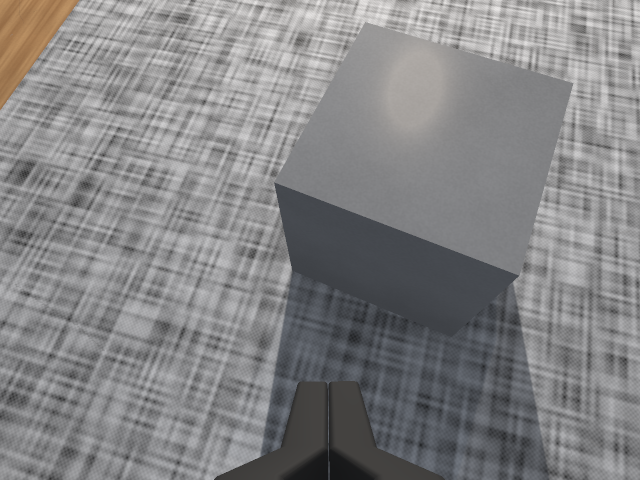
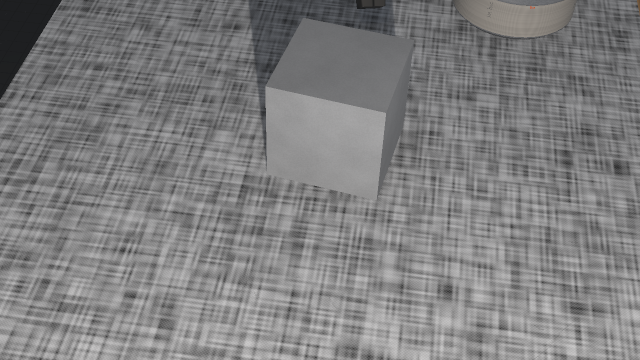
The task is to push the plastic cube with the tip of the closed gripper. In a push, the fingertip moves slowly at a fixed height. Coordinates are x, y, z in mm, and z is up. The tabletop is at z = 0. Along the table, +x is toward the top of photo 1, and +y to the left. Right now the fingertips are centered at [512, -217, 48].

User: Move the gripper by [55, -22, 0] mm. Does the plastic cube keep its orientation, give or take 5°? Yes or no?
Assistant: Yes

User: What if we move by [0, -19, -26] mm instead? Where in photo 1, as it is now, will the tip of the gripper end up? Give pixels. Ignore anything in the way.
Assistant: [392, 422]

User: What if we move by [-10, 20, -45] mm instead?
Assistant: [268, 459]

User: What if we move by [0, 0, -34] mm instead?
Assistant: [328, 424]

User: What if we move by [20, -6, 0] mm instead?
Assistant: [350, 335]

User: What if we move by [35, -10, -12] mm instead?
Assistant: [362, 294]
